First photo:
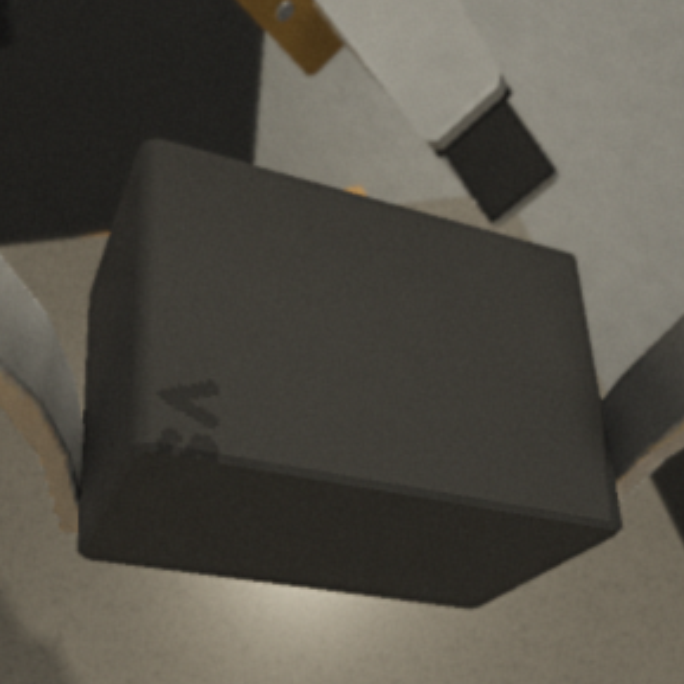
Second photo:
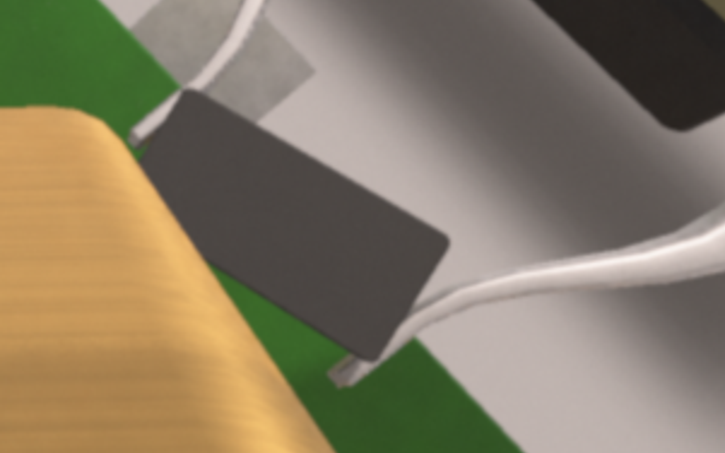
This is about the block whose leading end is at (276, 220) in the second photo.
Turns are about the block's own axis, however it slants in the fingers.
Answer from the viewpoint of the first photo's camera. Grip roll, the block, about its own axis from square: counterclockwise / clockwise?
Clockwise
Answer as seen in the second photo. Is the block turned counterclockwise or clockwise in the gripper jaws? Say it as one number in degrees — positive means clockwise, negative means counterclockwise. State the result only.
-18
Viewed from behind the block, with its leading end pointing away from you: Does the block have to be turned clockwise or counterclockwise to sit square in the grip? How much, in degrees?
18° counterclockwise
